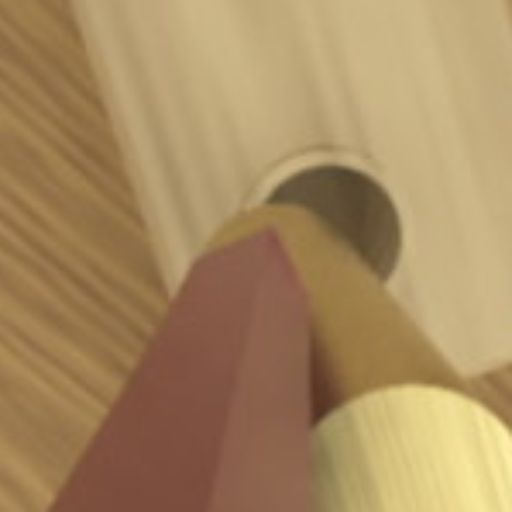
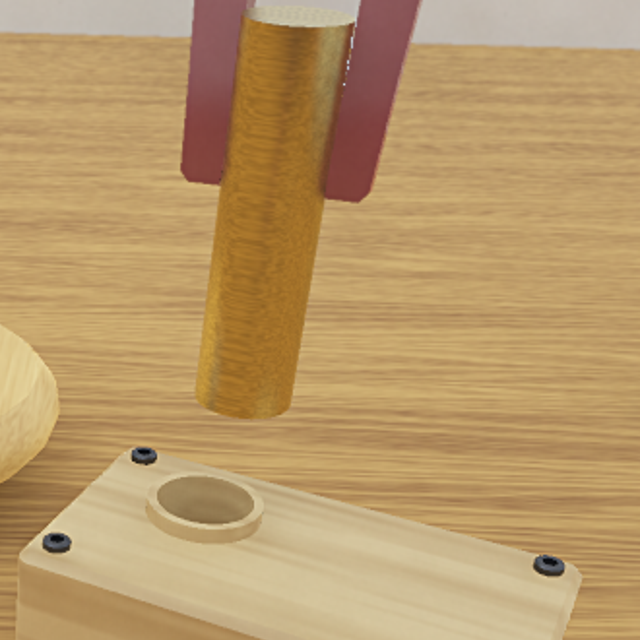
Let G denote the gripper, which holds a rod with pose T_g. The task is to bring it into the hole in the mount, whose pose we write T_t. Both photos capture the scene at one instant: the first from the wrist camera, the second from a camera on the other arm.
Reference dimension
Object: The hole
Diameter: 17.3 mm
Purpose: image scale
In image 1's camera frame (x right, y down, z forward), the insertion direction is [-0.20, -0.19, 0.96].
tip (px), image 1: (276, 284)
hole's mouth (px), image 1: (328, 239)
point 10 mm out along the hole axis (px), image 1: (343, 258)
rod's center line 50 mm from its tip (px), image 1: (367, 445)
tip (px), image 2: (242, 398)
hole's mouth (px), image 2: (205, 499)
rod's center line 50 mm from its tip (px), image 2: (285, 104)
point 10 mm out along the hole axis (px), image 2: (211, 449)
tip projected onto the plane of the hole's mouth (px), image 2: (230, 483)
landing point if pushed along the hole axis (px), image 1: (256, 248)

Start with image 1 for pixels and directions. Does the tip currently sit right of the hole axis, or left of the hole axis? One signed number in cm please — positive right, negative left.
-0.82

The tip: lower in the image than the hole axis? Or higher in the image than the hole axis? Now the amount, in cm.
lower, 0.07 cm

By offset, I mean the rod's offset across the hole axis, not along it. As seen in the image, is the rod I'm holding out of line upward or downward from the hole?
downward
